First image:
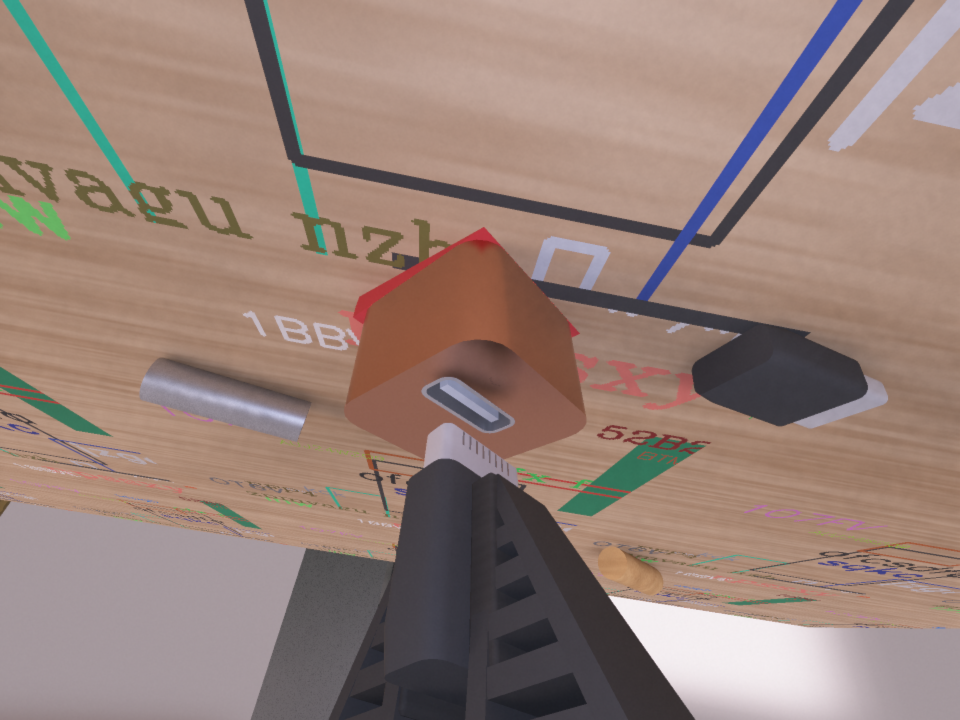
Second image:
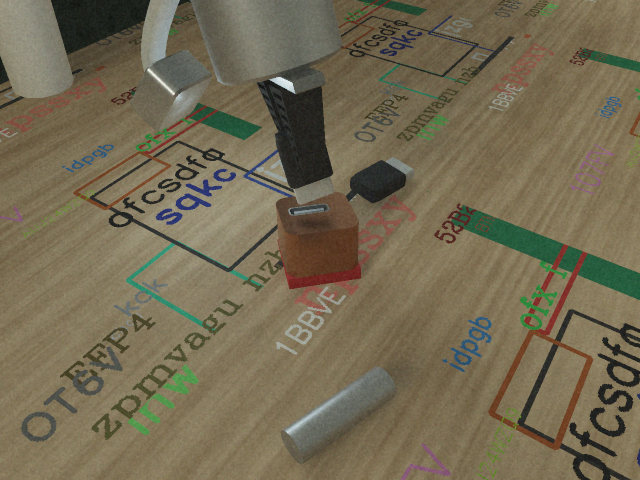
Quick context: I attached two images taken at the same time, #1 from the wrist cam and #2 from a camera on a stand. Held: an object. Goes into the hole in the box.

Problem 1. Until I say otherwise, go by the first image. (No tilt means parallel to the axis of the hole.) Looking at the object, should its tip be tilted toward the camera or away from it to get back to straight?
toward
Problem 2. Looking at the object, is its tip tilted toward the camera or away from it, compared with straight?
away
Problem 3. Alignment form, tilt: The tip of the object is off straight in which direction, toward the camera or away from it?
The tip is off straight by 15° away from the camera.
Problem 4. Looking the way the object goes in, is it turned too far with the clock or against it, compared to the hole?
Against it
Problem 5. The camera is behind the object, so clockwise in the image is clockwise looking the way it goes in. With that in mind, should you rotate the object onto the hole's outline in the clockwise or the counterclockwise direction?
Rotate it in the clockwise direction.
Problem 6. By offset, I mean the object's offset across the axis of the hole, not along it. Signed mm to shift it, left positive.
0.8 mm
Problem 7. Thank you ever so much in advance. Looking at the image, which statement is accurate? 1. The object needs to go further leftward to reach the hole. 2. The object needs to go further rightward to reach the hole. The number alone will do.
1
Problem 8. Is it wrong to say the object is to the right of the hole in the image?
No
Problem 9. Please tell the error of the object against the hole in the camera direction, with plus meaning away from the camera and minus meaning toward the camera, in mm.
+4.6 mm
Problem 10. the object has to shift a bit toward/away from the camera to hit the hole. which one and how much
toward, 4.6 mm
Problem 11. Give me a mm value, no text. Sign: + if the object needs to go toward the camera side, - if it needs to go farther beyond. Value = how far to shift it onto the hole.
4.6
